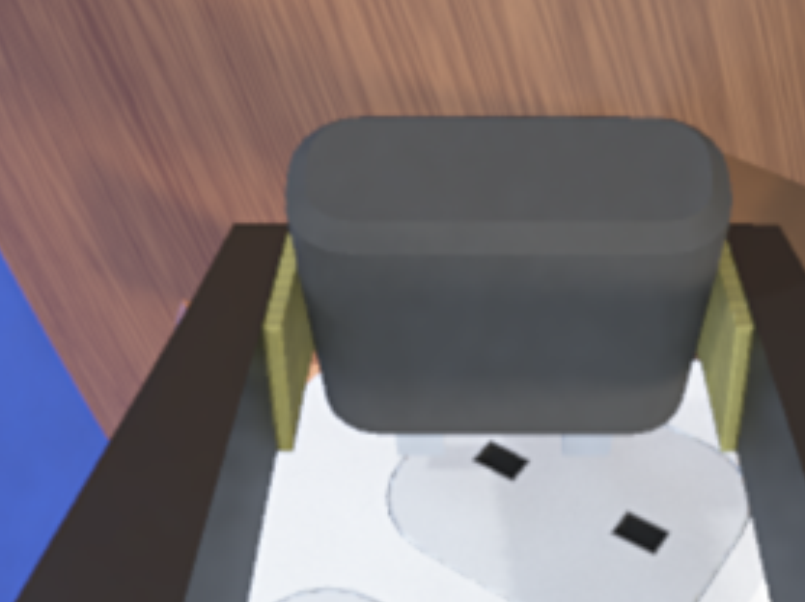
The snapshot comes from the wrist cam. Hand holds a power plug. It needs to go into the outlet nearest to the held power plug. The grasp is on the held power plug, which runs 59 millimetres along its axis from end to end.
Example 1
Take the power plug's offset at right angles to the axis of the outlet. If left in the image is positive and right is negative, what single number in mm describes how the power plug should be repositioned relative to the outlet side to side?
-9.1 mm

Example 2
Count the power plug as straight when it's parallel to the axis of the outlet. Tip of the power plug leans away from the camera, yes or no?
Yes

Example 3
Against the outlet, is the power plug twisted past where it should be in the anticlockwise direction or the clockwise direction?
anticlockwise

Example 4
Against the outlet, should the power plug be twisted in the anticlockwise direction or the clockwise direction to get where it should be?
clockwise

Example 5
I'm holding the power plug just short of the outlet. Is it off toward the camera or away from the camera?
It's off away from the camera.

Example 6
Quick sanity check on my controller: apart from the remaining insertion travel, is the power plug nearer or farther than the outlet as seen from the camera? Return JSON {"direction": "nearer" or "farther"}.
{"direction": "farther"}
